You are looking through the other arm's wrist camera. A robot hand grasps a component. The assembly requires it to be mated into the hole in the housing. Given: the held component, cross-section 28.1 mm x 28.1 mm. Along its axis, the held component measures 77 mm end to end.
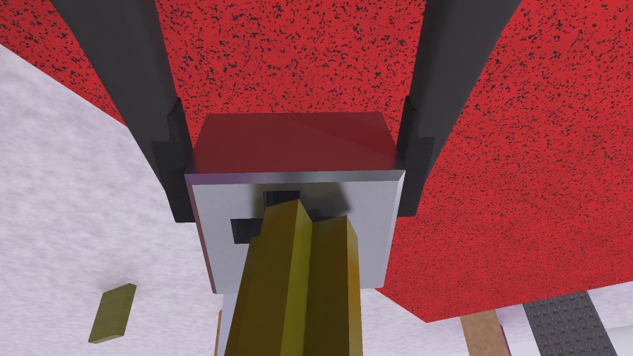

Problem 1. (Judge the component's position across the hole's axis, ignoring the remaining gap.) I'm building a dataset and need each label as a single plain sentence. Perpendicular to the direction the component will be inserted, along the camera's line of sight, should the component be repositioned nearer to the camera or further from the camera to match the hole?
It should be repositioned further from the camera.

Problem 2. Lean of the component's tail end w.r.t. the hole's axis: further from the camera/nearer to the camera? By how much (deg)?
5° further

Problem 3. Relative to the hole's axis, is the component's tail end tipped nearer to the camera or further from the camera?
Further

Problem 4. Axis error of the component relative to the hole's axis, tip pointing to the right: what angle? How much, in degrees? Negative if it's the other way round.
6

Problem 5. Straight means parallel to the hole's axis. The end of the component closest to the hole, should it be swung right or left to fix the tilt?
It should be swung left.

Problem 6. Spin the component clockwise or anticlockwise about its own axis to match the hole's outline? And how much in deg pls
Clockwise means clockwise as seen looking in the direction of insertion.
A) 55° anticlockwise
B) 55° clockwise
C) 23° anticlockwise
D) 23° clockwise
D

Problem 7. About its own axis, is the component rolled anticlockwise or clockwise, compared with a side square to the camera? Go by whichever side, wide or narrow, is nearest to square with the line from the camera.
Anticlockwise
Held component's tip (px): (303, 237)
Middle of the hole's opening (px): (283, 230)
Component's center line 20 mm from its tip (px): (297, 303)
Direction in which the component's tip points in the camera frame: [0.04, -0.66, 0.75]
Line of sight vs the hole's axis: 44°
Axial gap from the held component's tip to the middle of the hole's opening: 3.8 mm
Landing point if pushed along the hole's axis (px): (303, 227)
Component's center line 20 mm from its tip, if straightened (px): (305, 299)
